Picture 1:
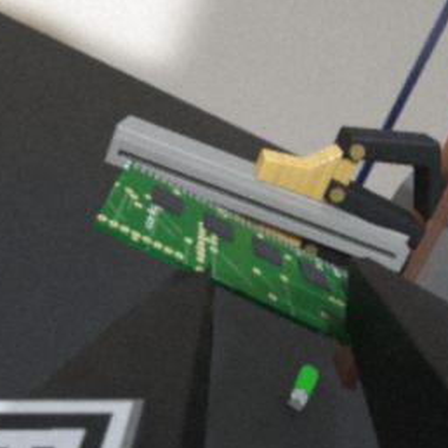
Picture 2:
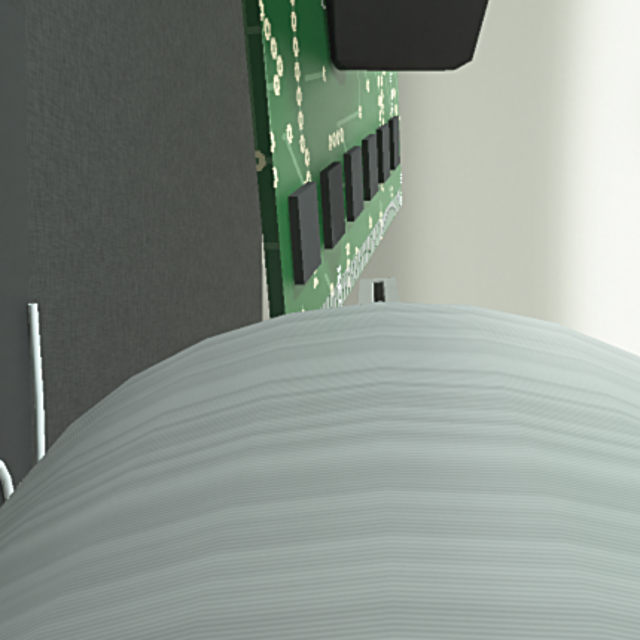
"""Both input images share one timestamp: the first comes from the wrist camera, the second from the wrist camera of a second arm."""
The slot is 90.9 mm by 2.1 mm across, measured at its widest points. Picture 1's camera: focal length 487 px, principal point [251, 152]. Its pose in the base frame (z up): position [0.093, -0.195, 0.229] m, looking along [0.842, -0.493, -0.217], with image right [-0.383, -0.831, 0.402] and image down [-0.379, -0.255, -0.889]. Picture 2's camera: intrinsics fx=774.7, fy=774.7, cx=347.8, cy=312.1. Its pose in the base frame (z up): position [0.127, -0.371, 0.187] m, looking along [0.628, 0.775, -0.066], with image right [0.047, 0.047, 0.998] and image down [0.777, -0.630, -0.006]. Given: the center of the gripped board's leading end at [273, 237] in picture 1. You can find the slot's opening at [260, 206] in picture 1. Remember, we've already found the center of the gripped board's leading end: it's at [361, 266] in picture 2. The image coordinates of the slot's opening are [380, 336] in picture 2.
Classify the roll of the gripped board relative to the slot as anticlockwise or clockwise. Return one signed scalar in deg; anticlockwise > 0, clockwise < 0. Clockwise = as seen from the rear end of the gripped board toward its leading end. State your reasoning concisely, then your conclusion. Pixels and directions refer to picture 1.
Across its leading end, its midline runs from [135, 165] to [394, 300]
Matched to the slot, that would run from [125, 188] to [406, 281]
So it's rolled about 9° clockwise
Answer: -9
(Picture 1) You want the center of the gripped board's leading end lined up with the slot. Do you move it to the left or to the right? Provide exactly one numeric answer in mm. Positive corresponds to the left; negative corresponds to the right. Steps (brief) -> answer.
Leading end at [273, 237], slot at [260, 206]
Gap along the axis ≈ 12.8 mm
Pushed straight in, it lands at [272, 219]
Its miss has a component of 11.8 px to the right
Scale that way ≈ 3.28 px/mm
Offset = 11.8 / 3.28 = 3.6 mm
Answer: +3.6
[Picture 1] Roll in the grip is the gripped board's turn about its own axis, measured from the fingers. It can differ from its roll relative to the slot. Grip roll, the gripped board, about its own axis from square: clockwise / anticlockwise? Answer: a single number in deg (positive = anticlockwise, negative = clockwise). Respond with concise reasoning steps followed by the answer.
Across its leading end, its midline runs from [135, 165] to [394, 300]
Square in the fingers, that would run from [118, 239] to [422, 235]
So it's rolled about 30° clockwise
Answer: -30
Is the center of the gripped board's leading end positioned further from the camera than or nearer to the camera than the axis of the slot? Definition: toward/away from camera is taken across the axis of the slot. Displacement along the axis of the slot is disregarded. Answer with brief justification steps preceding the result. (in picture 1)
Picture 1: leading end at [273, 237], slot at [260, 206]
Picture 2: leading end at [361, 266], slot at [380, 336]
Let g be the gap along the axis, d the offset away from picture 1's camera, and s the offset to the right in picture 1
s ≈ 3.6 mm
In picture 1 it looks 8.6 mm out along the axis: 0.37 g + 0.93 d - 0.03 s = 8.6
In picture 2 it looks 10.9 mm out along the axis: 0.96 g - 0.11 d - 0.25 s = 10.9
Solving: g = 12.8 mm, d = 4.3 mm
Answer: Further
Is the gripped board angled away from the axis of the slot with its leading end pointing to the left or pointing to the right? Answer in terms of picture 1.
Left
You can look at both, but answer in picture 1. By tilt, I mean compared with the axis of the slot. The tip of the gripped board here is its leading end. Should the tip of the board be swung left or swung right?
It should be swung right.
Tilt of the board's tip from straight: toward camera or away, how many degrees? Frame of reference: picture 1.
Toward, 2°
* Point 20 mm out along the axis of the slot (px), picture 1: [260, 234]
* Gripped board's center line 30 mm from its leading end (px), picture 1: [289, 299]
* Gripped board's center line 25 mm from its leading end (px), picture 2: [353, 98]
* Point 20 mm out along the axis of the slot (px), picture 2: [374, 214]
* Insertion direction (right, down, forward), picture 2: [0.05, 0.97, 0.24]
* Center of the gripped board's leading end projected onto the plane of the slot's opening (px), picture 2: [365, 345]
